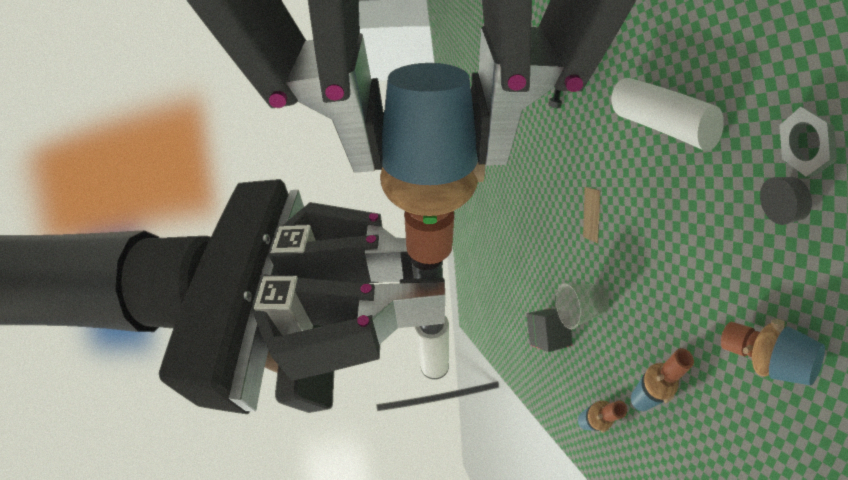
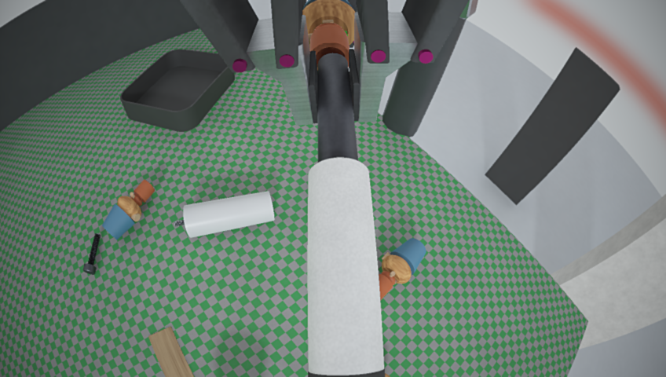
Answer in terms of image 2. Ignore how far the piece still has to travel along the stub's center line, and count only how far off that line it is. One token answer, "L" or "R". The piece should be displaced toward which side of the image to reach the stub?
R
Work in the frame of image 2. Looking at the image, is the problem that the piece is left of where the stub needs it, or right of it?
It's left of it.
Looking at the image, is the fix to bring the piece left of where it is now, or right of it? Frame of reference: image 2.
The fix is to bring it right.
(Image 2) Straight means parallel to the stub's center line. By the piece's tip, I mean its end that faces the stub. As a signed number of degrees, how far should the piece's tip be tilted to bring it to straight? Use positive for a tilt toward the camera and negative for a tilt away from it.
-2°
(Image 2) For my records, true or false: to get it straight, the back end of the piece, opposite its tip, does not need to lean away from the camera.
True
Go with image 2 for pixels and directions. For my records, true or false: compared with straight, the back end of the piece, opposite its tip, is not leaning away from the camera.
False
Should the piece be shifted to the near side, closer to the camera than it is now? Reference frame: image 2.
Yes
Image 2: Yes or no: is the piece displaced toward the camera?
No
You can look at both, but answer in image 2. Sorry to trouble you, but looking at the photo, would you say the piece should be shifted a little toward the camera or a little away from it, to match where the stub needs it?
toward
